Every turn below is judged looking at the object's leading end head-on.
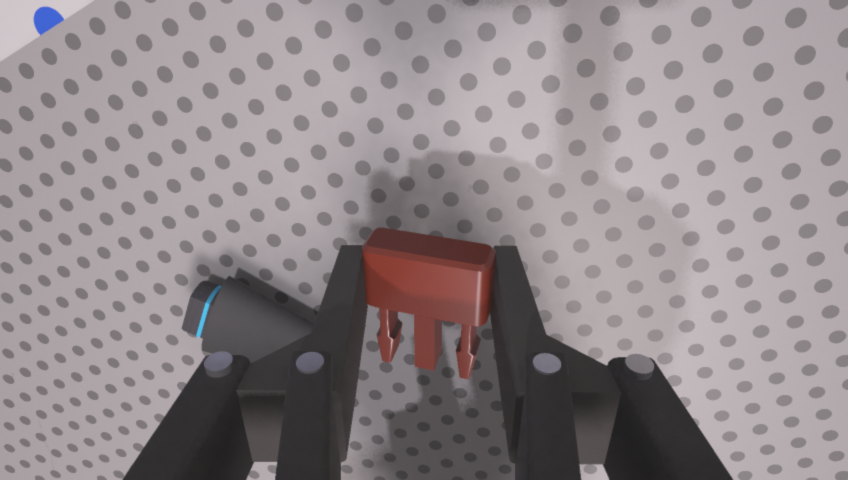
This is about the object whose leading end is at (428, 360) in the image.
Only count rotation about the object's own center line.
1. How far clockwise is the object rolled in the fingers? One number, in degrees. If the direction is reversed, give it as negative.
-15.9

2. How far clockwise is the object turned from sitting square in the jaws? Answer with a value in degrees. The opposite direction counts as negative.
-15.9
